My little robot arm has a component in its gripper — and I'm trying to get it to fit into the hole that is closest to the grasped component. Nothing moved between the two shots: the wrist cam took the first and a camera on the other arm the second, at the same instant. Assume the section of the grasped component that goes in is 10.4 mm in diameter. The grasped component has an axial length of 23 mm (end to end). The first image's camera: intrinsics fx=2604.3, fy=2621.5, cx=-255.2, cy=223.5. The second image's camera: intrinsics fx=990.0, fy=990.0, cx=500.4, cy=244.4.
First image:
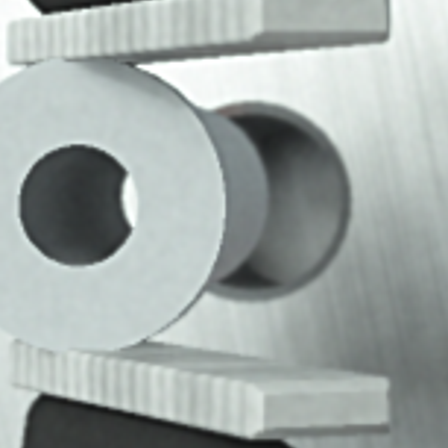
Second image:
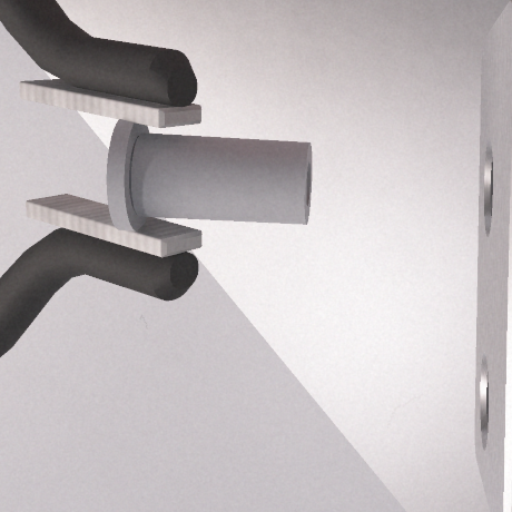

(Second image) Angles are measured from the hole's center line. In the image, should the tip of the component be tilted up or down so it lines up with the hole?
up

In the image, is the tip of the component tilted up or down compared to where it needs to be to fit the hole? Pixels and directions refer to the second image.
down

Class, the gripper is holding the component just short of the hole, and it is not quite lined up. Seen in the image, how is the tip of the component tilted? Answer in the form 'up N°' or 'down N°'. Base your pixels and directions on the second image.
down 2°
